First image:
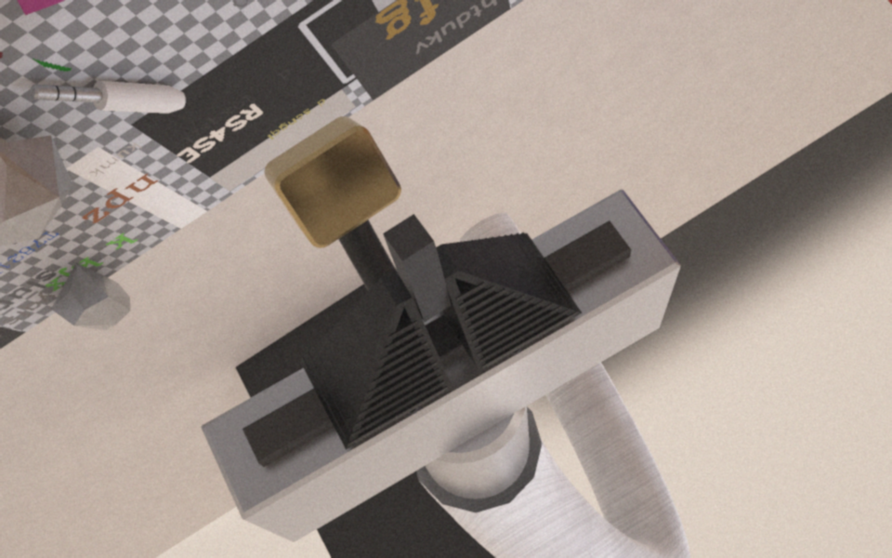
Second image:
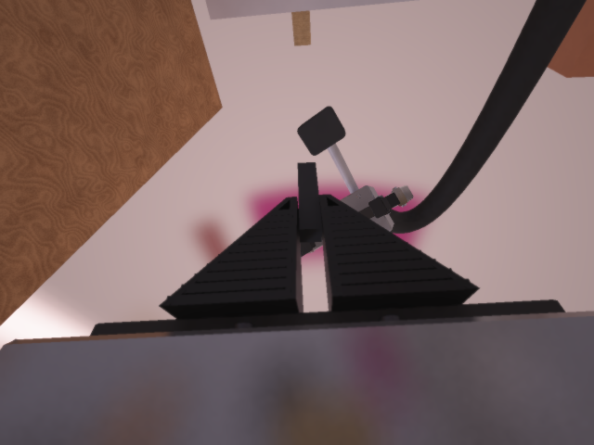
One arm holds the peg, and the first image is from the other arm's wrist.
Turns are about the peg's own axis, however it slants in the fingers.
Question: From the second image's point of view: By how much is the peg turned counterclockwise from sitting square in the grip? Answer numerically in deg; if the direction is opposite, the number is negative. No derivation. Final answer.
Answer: -4
